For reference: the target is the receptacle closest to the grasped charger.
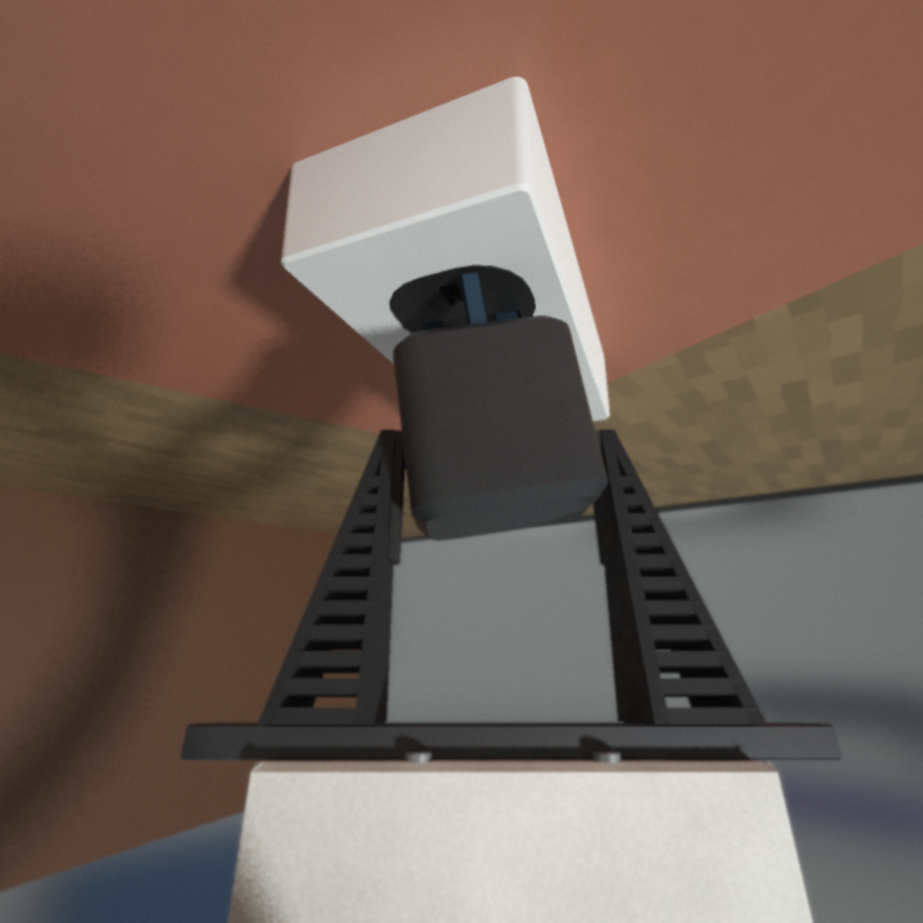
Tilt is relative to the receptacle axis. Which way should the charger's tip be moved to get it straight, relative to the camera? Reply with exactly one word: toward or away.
toward

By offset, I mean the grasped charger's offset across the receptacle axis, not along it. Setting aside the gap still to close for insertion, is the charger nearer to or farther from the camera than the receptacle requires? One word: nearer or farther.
nearer

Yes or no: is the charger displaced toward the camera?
Yes

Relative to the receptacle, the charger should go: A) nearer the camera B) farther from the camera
B

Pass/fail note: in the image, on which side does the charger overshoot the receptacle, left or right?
Right

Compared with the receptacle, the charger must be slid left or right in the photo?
Left

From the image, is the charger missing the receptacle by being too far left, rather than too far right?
No

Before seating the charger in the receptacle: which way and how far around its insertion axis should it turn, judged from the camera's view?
counterclockwise 22°

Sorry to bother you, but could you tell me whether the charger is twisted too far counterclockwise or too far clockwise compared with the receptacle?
Clockwise

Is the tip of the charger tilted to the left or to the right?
The tip is tilted to the left.

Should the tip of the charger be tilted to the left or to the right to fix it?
The tip should be tilted to the right.

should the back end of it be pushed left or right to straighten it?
left
